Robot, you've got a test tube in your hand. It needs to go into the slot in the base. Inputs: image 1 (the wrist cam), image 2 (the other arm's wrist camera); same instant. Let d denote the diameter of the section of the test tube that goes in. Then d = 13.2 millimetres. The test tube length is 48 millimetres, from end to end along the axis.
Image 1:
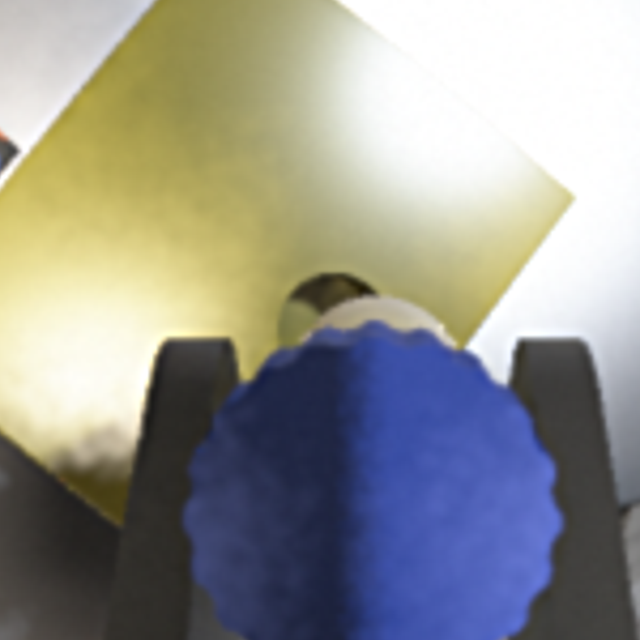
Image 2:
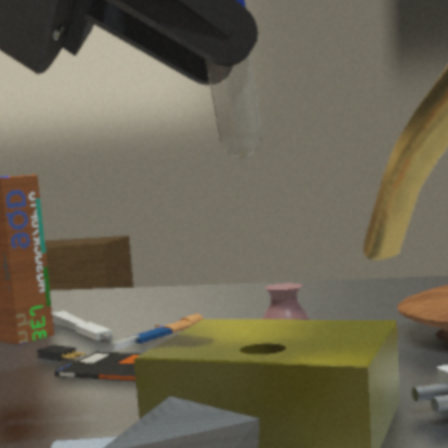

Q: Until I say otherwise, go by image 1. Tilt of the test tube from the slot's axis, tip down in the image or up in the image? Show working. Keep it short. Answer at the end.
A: Tip at (377, 370)
30 mm back along its center line: (374, 443)
If it were straight, that would be at (452, 409)
The difference has a component of 32.7 px down in the image
At about 17.1 px/mm, that's 32.7 / 17.1 = 1.9 mm
Its rear end leans asin(1.9 / 30) = 4° that way, so its tip points up in the image
Answer: Up
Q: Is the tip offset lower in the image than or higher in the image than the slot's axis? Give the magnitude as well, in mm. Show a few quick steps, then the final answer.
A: Tip at (377, 370), slot at (334, 329)
Gap along the axis ≈ 60.2 mm
Pushed straight in, it lands at (310, 334)
Its miss has a component of 5.5 px down in the image
Scale that way ≈ 7.68 px/mm
Offset = 5.5 / 7.68 = 0.7 mm
Answer: 0.7 mm lower
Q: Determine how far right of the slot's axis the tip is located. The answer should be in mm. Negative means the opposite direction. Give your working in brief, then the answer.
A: Tip at (377, 370), slot at (334, 329)
Gap along the axis ≈ 60.2 mm
Pushed straight in, it lands at (310, 334)
Its miss has a component of 23.9 px left
Scale that way ≈ 7.67 px/mm
Offset = 23.9 / 7.67 = 3.1 mm
Answer: -3.1
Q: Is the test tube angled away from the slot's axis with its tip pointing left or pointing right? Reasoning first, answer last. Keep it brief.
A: Tip at (377, 370)
30 mm back along its center line: (374, 443)
If it were straight, that would be at (452, 409)
The difference has a component of 76.6 px left
At about 17.09 px/mm, that's 76.6 / 17.09 = 4.5 mm
Its rear end leans asin(4.5 / 30) = 9° that way, so its tip points right
Answer: Right
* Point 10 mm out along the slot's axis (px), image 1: (343, 332)
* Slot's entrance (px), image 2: (262, 348)
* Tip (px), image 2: (244, 156)
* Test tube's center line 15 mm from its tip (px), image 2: (236, 108)
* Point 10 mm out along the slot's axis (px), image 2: (260, 317)
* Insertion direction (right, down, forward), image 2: [0.08, 0.99, 0.15]
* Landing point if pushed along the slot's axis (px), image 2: (257, 347)
